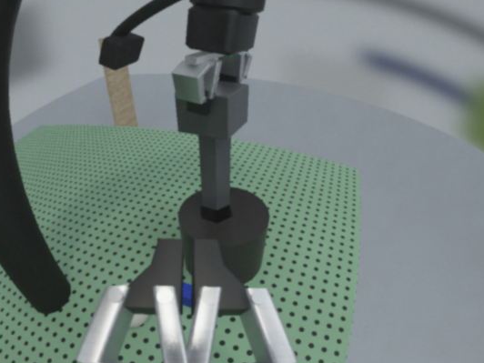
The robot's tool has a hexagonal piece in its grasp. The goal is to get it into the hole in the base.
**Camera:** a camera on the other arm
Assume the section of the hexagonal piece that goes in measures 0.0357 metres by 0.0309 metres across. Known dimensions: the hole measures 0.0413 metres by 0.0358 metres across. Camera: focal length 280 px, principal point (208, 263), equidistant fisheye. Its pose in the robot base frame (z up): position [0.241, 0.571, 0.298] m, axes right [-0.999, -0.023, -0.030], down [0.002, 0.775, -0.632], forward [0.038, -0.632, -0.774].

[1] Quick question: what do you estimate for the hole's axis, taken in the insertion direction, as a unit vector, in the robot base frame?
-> [0.00, 0.00, -1.00]

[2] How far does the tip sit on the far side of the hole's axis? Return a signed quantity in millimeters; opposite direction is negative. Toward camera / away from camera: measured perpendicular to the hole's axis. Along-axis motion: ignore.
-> 0.3

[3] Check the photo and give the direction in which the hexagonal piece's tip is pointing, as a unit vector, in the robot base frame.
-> [0.00, 0.00, -1.00]

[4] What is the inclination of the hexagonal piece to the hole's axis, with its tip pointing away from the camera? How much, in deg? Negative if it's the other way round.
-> 0.0

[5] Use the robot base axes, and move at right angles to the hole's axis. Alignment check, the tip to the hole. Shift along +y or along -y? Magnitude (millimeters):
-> +y, 0.3 mm

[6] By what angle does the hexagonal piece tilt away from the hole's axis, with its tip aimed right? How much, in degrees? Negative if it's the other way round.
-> -0.1

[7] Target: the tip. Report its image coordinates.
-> (215, 200)

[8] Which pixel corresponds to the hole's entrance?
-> (216, 211)

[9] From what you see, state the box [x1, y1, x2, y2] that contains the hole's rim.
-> [200, 201, 231, 222]

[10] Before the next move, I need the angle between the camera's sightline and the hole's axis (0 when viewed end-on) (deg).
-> 49.8 degrees

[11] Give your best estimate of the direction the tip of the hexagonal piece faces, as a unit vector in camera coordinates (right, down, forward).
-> [0.03, 0.63, 0.77]

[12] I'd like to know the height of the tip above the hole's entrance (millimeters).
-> 15.7 mm

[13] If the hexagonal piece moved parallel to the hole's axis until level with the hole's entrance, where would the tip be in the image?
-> (215, 211)
